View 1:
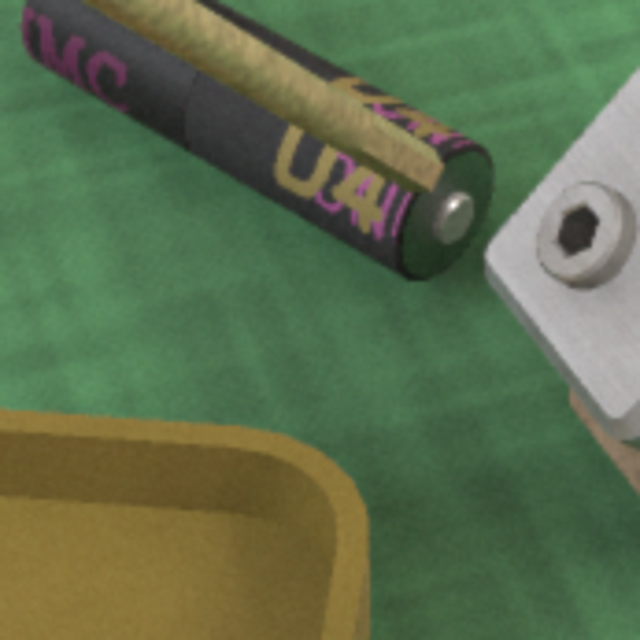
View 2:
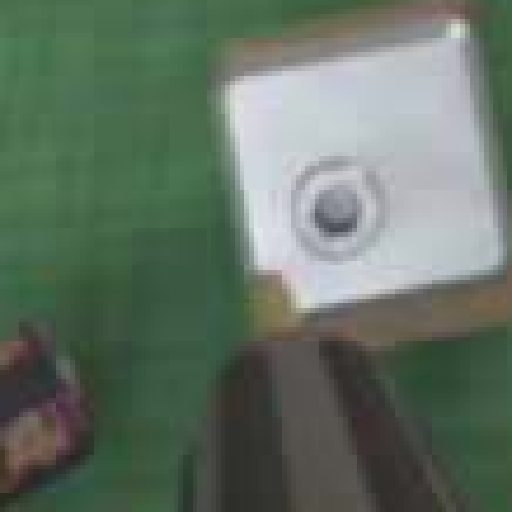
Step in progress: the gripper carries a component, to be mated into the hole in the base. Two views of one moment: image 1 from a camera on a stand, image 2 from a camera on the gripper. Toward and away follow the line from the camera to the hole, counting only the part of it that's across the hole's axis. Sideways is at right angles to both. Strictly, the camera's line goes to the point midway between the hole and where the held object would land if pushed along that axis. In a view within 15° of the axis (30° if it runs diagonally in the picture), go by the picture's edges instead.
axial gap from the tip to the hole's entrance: 11 mm
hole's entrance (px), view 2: x=336, y=212
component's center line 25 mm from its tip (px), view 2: x=274, y=326
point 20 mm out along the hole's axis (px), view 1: x=417, y=144

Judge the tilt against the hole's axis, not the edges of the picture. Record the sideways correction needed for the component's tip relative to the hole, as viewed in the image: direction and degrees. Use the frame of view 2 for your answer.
Right, 4°

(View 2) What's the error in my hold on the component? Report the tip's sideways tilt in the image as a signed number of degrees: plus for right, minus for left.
-4°
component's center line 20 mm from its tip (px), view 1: x=275, y=83
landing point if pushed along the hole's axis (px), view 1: x=506, y=216
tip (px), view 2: x=267, y=291
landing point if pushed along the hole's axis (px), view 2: x=273, y=268
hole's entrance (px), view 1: x=575, y=229

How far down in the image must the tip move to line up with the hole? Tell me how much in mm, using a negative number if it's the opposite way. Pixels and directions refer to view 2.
-5
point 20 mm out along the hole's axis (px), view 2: x=331, y=249
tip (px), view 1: x=424, y=172

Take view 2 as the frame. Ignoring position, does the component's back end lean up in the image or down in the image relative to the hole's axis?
up
